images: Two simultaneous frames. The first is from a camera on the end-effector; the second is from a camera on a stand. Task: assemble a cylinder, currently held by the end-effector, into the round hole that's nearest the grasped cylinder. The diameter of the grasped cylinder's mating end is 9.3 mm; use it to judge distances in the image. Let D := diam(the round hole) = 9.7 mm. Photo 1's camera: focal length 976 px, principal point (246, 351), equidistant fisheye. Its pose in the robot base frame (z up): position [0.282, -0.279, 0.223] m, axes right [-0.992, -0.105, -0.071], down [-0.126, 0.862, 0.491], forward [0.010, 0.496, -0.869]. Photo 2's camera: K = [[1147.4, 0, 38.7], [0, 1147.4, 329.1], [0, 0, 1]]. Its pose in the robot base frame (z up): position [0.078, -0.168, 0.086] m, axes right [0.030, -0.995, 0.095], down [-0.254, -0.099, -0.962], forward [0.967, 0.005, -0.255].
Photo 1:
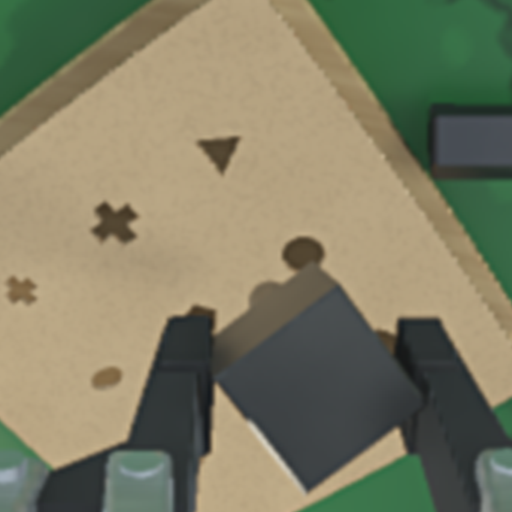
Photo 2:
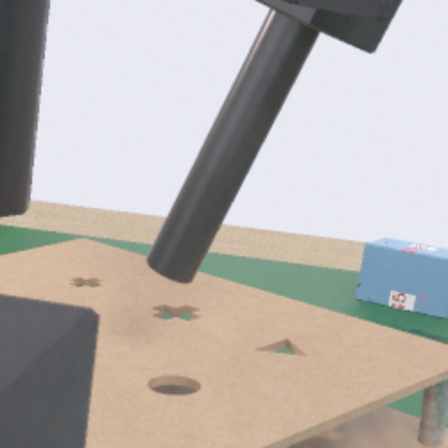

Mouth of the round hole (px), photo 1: (303, 255)
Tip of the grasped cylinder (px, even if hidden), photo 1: (270, 303)
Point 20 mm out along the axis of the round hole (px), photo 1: (308, 303)
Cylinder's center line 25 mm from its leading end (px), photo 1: (283, 324)
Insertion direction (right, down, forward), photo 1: [0.00, -0.57, 0.82]
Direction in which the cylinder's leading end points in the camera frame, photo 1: [-0.07, -0.20, 0.98]
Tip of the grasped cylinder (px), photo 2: (168, 272)
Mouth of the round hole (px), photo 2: (174, 385)
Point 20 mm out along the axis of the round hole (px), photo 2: (179, 278)
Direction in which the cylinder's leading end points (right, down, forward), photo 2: [-0.40, 0.85, 0.34]
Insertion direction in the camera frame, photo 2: [-0.01, 0.94, 0.33]
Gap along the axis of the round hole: 18.8 mm
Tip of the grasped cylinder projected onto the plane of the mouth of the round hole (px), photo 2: (163, 369)
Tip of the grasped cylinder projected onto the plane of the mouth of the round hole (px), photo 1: (268, 257)

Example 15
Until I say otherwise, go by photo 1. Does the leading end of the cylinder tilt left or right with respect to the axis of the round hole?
Left

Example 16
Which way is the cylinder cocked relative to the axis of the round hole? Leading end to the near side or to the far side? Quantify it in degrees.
23° to the far side

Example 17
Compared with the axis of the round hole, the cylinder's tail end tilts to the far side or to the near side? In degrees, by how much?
23° to the near side

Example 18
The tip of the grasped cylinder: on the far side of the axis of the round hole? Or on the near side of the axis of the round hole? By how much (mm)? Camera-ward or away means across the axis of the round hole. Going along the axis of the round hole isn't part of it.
0.0 mm

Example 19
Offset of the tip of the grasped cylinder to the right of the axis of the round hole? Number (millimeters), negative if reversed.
-7.6
